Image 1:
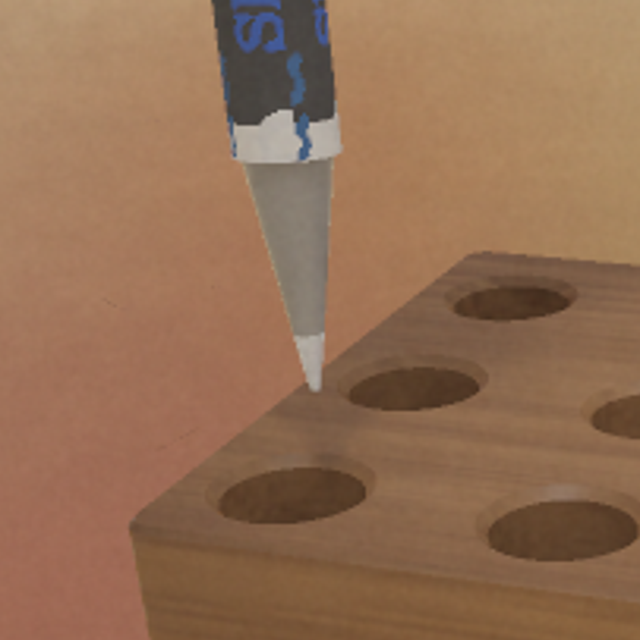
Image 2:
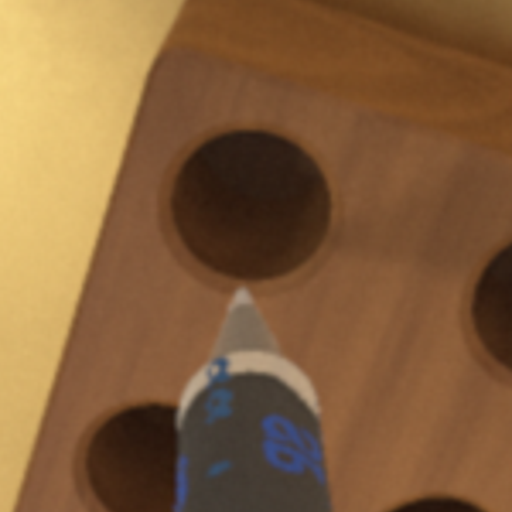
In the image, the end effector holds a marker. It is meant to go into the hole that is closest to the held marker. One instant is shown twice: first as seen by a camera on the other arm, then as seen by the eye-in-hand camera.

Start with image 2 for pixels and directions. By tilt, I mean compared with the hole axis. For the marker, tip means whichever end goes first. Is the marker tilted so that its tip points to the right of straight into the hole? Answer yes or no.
no
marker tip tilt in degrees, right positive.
-6
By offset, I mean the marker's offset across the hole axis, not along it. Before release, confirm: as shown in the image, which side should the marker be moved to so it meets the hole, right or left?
Left
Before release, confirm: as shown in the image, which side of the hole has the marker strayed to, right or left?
Right
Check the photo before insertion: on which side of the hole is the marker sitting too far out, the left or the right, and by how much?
The right, 1.3 mm
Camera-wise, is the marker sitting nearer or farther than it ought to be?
farther
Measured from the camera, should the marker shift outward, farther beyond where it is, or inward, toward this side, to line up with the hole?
Inward
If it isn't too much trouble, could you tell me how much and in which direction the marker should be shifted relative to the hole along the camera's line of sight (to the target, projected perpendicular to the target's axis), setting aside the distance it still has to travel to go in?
4.6 mm toward the camera
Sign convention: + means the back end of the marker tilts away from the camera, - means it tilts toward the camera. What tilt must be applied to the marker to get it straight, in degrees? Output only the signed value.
+2
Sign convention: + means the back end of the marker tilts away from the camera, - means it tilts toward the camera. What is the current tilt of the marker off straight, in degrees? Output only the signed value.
-2
